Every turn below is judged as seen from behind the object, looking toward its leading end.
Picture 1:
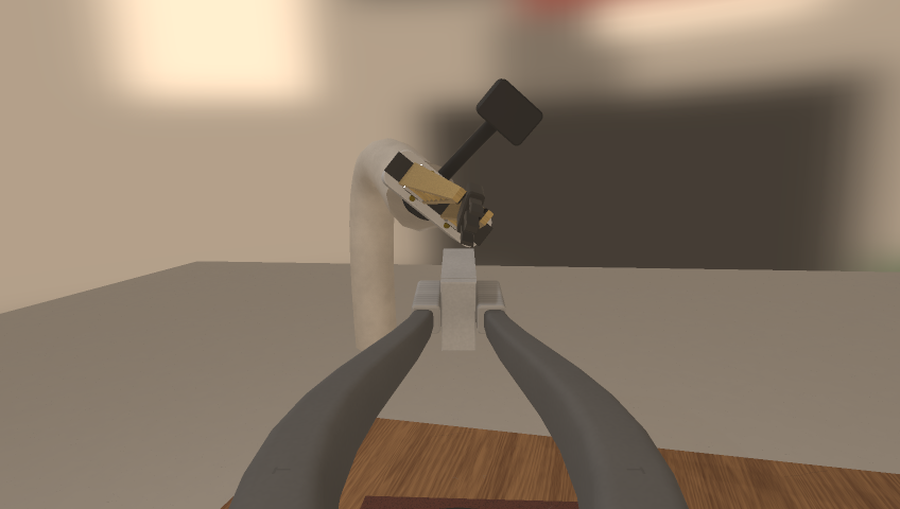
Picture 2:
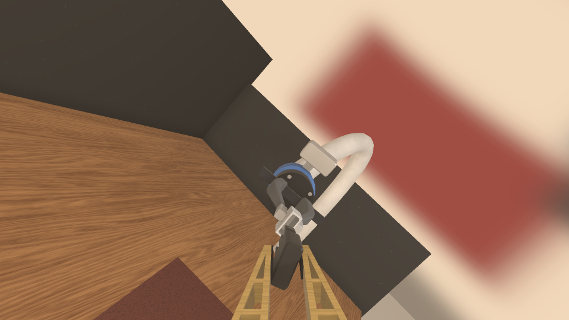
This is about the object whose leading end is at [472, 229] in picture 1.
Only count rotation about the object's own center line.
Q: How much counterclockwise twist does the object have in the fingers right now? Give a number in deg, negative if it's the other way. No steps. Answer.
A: -23
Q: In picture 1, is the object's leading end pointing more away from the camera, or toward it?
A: Toward
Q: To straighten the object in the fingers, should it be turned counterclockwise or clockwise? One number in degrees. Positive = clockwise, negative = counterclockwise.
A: -23
